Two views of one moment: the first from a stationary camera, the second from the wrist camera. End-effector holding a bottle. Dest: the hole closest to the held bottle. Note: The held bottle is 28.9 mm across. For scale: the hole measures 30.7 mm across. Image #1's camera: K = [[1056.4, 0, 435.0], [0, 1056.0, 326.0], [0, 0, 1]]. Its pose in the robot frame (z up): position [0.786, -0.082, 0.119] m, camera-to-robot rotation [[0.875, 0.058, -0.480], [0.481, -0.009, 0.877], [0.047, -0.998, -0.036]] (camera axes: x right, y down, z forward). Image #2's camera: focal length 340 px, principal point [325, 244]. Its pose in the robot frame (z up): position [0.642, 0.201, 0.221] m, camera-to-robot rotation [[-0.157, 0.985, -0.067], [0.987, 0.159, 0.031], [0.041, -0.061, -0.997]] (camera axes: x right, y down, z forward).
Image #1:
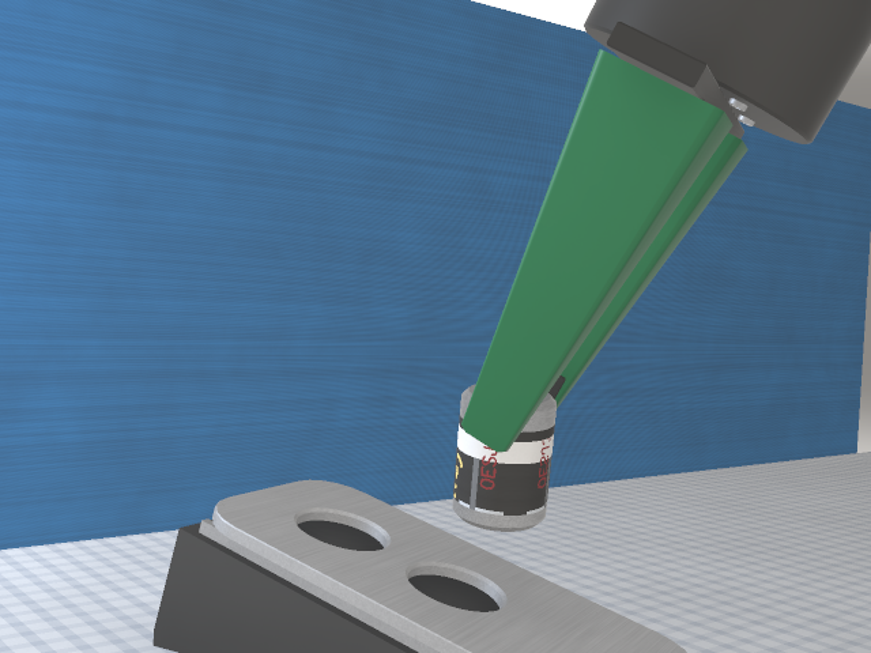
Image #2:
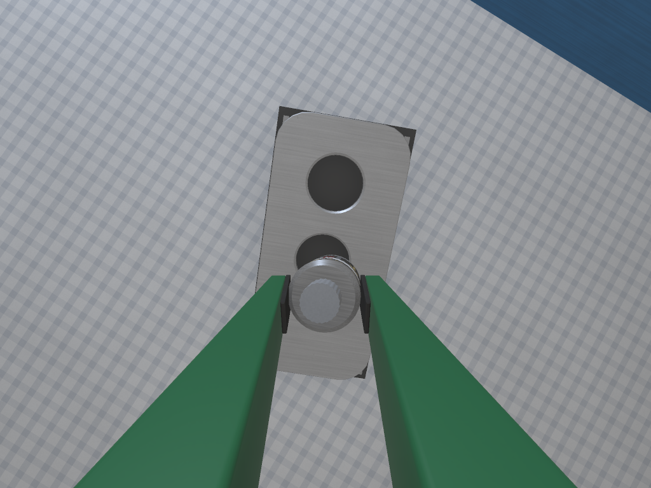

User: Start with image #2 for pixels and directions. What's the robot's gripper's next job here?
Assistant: Tilt the bottle's tail end 6 degrees right and 10 degrees toward the bottom of the picture, pivoting on its leading end. Shift the bottle 4.9 mm left and 5.3 mm toward the top of the picture. Then guide it straight in.
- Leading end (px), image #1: [498, 515]
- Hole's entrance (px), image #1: [456, 585]
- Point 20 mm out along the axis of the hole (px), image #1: [474, 526]
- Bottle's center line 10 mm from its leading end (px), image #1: [501, 485]
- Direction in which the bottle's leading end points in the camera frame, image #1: [-0.07, 0.98, 0.20]
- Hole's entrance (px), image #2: [322, 261]
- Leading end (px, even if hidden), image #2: [331, 283]
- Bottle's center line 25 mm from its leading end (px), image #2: [326, 291]
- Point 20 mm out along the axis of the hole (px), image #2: [322, 270]
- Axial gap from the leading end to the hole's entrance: 24.3 mm
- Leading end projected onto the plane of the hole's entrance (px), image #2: [331, 270]
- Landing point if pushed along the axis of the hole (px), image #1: [476, 587]

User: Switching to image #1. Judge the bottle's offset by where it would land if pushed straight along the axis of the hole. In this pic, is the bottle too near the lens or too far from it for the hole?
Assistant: Too far

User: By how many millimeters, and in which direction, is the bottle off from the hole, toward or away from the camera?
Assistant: 3.6 mm away from the camera

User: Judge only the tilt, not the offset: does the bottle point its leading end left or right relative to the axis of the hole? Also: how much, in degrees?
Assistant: Right, 11 degrees
